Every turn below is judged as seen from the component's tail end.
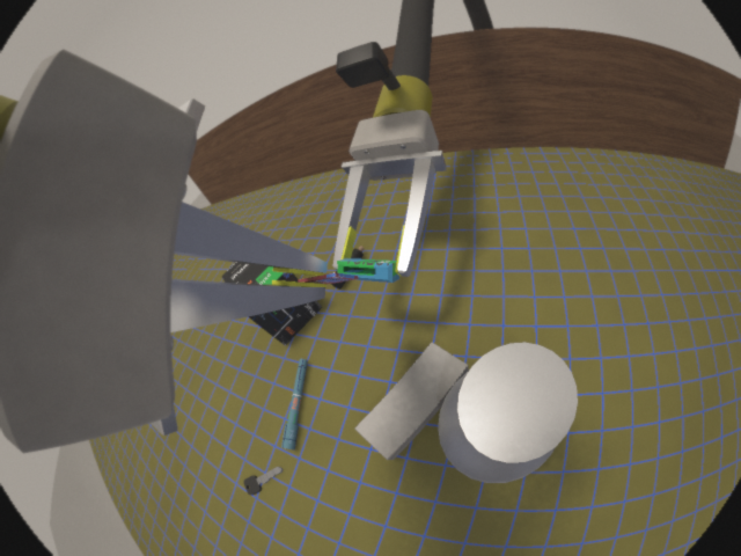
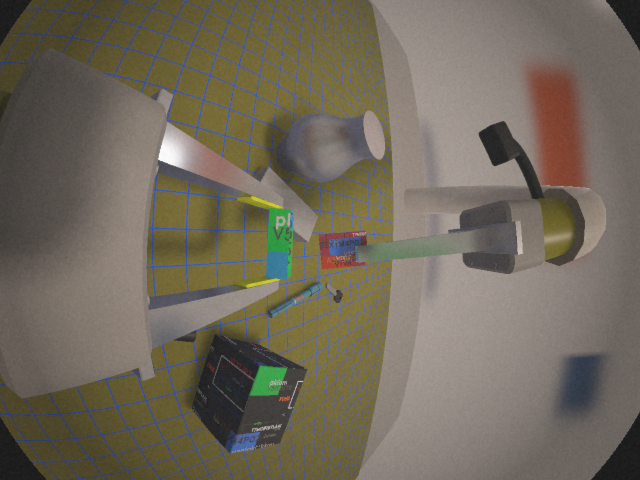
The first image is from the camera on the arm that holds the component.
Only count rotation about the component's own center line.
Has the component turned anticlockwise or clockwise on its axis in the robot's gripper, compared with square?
anticlockwise
